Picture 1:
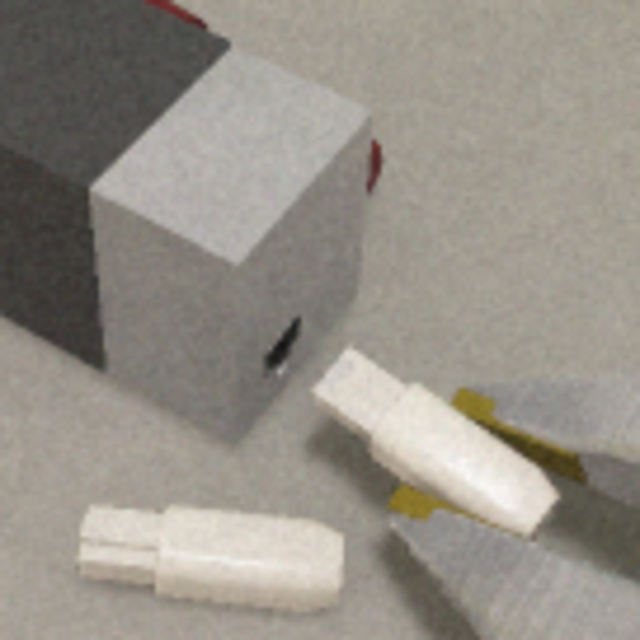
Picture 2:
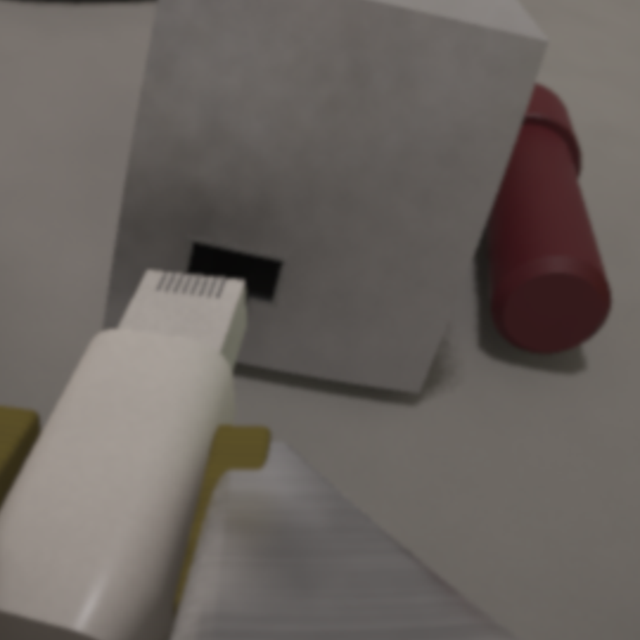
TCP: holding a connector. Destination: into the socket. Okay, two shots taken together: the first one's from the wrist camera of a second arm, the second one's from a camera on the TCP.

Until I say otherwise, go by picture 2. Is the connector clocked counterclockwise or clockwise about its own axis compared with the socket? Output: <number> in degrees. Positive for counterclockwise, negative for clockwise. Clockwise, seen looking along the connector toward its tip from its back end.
13
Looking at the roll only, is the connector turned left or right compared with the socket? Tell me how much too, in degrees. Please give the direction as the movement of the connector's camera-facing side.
13° left
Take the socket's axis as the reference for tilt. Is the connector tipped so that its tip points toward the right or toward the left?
Its tip points toward the right.
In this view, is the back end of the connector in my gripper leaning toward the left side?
Yes
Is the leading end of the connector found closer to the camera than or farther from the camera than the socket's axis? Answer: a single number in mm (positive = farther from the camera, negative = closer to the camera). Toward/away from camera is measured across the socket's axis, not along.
-4.9
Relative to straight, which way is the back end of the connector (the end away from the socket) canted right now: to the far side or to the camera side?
Far side
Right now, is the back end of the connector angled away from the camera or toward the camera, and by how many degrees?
Away from the camera, 3 degrees
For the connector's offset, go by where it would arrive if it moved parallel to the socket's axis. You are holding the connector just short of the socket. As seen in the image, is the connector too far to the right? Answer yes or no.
No
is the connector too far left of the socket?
yes
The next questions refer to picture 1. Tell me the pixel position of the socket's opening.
[283, 345]
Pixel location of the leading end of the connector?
[331, 374]
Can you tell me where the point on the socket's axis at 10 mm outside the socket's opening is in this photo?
[325, 367]
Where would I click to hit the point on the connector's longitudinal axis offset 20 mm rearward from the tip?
[413, 433]
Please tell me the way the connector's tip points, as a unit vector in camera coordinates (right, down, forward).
[-0.76, -0.51, 0.39]
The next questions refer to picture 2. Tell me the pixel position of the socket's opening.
[233, 272]
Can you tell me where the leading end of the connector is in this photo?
[197, 296]
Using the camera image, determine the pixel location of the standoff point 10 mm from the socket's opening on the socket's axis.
[226, 316]
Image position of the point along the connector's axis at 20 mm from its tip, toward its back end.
[150, 412]
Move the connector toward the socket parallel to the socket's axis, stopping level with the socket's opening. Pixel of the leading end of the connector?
[210, 237]
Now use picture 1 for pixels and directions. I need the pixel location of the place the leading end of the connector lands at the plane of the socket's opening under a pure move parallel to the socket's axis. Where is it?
[272, 343]
